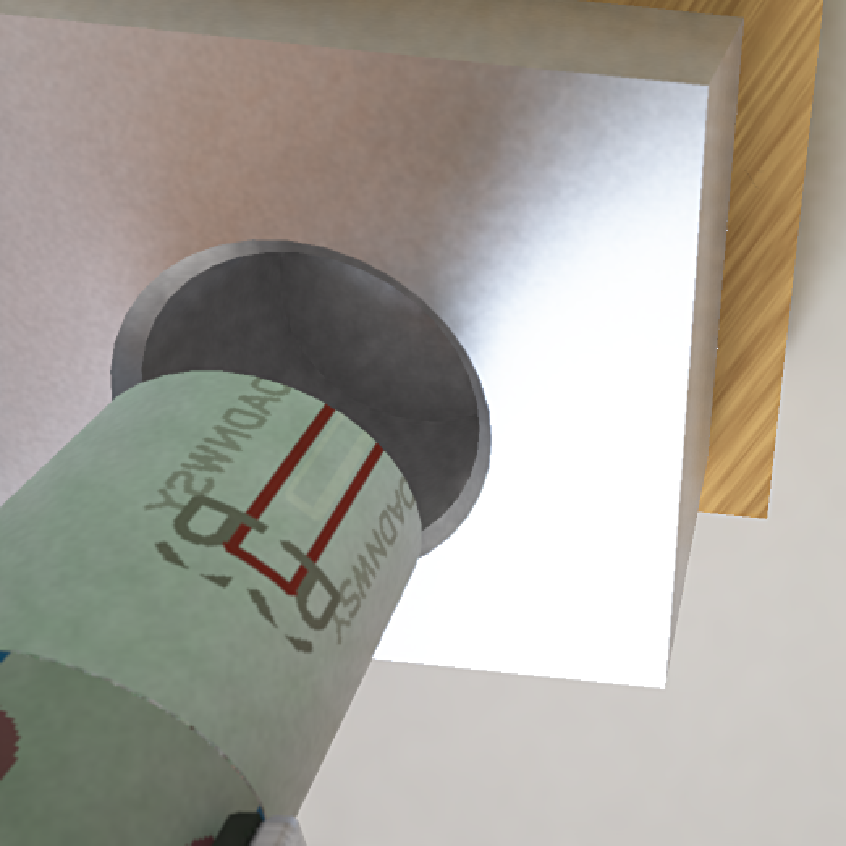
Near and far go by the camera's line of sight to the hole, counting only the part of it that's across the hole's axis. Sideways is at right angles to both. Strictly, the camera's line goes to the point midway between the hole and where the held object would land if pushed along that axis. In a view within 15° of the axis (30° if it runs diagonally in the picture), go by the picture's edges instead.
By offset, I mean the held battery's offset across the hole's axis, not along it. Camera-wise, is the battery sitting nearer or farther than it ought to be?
farther

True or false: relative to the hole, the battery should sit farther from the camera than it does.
False

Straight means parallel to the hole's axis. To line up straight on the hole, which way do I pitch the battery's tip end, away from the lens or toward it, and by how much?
Away from the lens, 5.3°

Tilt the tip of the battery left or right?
Right
